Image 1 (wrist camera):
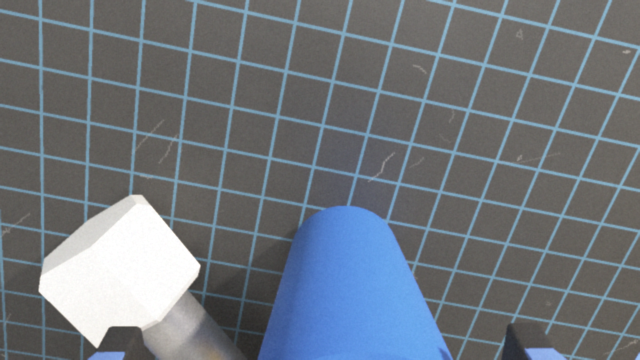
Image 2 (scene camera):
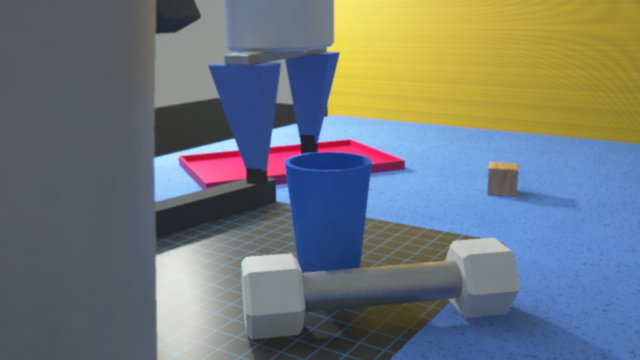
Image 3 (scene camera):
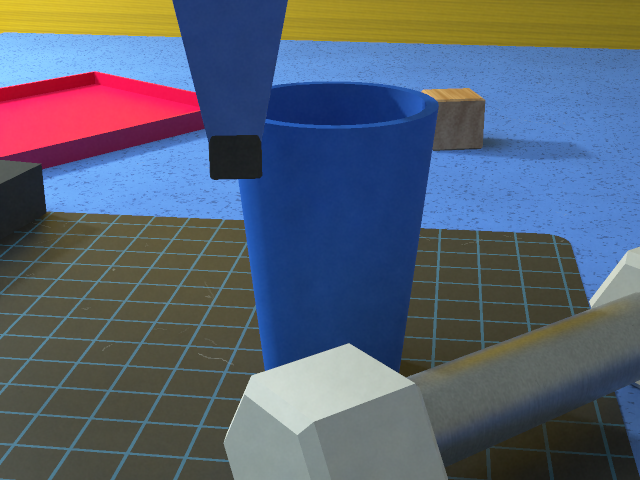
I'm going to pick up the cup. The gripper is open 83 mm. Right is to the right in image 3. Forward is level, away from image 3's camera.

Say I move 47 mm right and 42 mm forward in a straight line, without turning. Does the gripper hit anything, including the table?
Yes
